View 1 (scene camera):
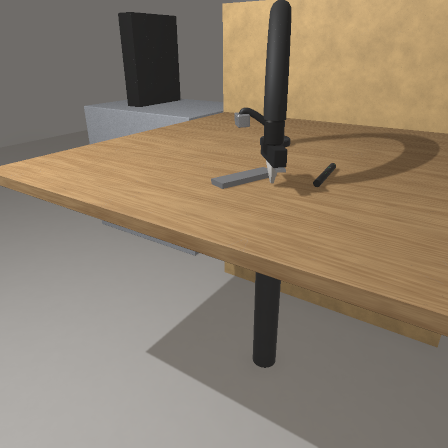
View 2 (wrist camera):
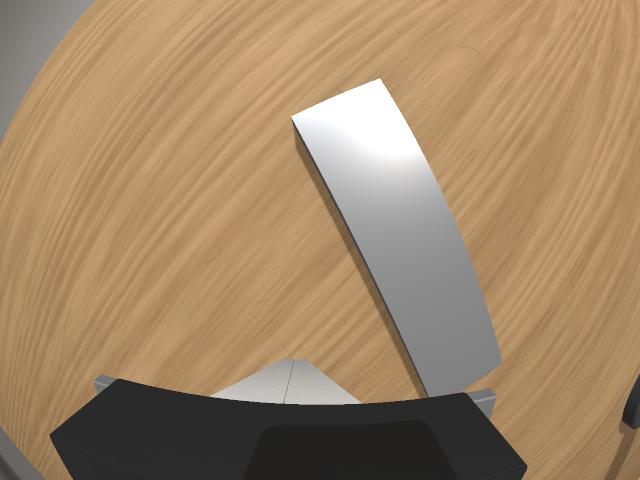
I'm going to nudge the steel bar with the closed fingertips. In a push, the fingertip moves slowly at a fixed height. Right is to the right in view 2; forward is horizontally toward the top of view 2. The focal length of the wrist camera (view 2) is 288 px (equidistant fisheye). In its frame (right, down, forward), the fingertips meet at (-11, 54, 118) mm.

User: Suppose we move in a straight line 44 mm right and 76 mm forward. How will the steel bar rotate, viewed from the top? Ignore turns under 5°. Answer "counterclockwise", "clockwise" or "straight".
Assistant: clockwise
